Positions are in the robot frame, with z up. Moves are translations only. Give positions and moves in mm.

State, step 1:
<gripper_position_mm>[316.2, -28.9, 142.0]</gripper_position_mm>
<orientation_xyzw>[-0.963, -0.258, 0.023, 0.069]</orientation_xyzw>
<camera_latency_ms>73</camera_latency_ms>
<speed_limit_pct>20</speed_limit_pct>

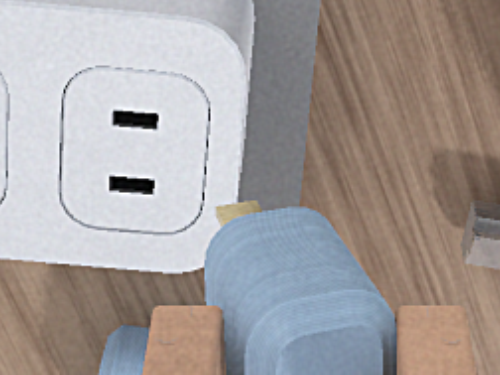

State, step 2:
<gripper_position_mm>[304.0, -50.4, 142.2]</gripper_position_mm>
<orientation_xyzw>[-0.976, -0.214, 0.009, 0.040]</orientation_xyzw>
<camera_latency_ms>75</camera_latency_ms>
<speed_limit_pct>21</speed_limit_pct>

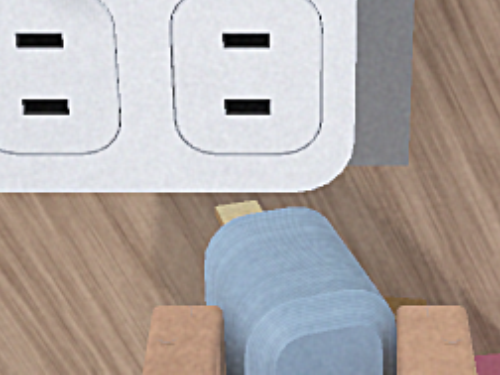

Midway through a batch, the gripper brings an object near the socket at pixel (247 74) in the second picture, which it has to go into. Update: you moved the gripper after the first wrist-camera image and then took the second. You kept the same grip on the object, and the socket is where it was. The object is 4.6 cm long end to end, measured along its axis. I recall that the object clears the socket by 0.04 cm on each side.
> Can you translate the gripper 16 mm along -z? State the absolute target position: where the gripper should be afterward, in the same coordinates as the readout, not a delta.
[304.0, -50.4, 126.2]
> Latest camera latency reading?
75 ms
